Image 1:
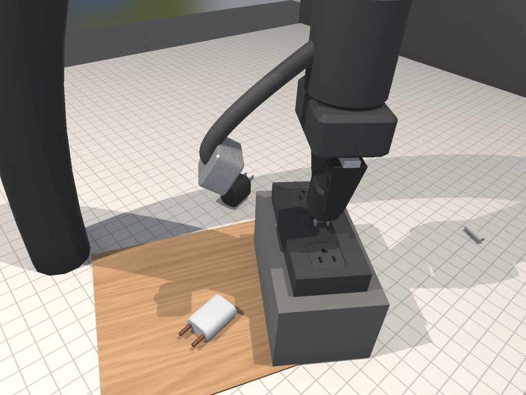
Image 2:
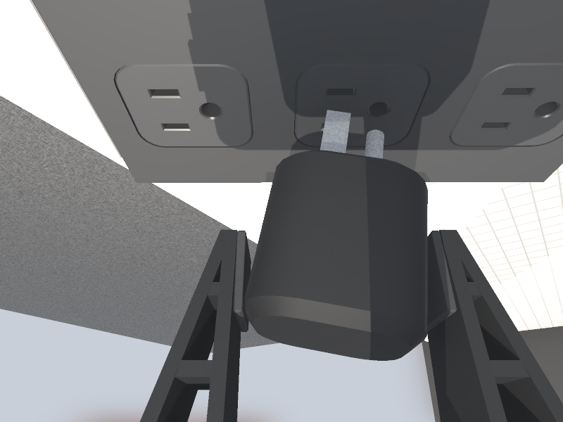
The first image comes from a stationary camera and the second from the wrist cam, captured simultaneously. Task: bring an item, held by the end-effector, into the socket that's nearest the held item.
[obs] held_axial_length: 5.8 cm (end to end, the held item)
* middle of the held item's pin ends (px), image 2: (354, 131)
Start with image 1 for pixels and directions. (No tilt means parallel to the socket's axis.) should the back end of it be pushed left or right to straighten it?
left
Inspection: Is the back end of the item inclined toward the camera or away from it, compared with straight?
The back end is inclined 10° toward the camera.
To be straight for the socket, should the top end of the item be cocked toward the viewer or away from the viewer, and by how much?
Away from the viewer, 10°
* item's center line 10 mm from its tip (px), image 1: (321, 213)
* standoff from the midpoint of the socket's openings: 3.2 mm
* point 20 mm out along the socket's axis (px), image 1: (317, 206)
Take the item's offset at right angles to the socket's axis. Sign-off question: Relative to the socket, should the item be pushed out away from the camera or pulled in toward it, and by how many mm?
In toward the camera, 1.4 mm
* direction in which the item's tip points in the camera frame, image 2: [0.18, -0.85, 0.49]
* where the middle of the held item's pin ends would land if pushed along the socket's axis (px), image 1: (319, 222)
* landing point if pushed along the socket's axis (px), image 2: (353, 122)
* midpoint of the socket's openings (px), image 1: (314, 222)
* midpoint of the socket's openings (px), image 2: (356, 110)
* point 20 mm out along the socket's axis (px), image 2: (364, 170)
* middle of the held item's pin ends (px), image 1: (319, 219)
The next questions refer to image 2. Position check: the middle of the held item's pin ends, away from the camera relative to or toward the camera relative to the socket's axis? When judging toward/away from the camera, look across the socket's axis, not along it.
away
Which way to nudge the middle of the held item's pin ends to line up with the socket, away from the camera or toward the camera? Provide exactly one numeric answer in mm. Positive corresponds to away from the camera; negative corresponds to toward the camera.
-4.6
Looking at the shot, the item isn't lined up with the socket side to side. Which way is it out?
Left
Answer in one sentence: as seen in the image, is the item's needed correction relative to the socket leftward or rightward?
Its needed correction is rightward.
